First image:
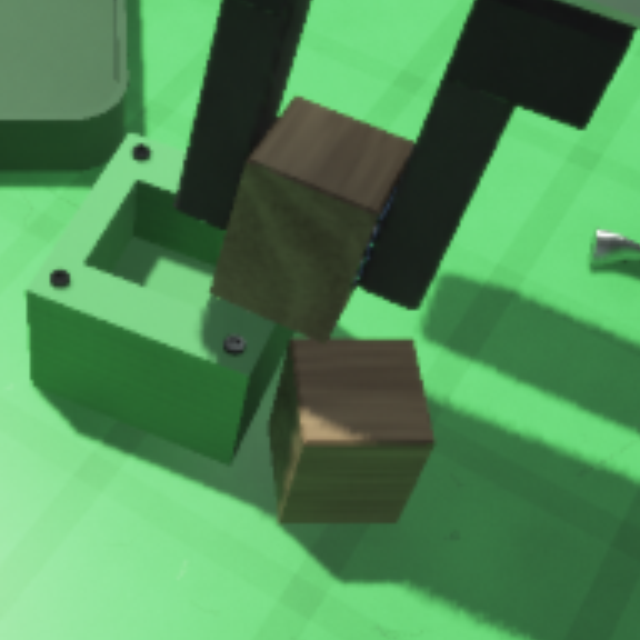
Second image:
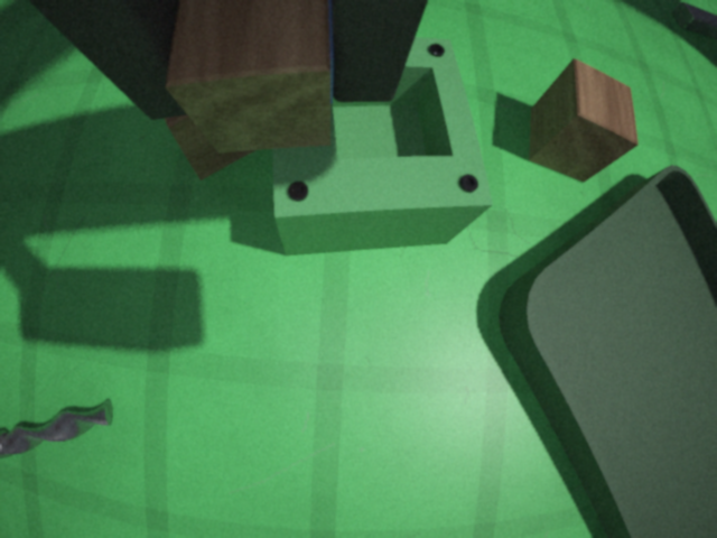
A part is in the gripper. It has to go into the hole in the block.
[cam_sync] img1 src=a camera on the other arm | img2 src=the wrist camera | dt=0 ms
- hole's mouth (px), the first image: (168, 241)
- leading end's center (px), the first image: (288, 284)
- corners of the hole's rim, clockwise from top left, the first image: (136, 179), (251, 219), (203, 309), (82, 264)
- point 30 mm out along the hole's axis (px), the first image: (178, 140)
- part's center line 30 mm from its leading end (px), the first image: (327, 171)
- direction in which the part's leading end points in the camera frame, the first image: [-0.12, 0.65, 0.75]
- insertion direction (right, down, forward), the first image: [0.00, 0.56, 0.83]
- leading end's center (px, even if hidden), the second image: (274, 99)
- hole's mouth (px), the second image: (389, 108)
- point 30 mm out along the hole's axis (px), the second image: (416, 23)
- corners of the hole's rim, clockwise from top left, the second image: (329, 66), (432, 67), (453, 156), (337, 159)
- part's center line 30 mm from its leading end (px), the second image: (253, 26)
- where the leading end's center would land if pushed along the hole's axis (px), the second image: (275, 106)
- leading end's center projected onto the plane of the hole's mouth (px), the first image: (286, 292)

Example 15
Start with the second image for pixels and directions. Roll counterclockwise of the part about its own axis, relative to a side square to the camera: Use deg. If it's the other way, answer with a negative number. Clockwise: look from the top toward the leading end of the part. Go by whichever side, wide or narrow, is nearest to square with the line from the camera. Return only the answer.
-15

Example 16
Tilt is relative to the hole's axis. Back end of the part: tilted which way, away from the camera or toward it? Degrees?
Toward the camera, 10°

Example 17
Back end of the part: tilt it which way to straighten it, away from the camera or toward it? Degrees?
Away from the camera, 10°

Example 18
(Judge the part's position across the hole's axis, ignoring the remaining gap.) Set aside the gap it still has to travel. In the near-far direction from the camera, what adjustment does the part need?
Move it farther from the camera.

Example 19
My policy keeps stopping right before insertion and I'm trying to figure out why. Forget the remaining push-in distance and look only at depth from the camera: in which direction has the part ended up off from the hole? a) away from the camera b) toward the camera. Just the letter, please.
b

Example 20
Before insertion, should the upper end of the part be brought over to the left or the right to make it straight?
right

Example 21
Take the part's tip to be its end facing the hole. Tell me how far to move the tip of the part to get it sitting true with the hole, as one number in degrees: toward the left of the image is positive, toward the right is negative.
2°

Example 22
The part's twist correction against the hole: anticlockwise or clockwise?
The twist correction is anticlockwise.

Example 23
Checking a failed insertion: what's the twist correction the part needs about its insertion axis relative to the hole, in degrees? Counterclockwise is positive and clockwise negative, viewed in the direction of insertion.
2°
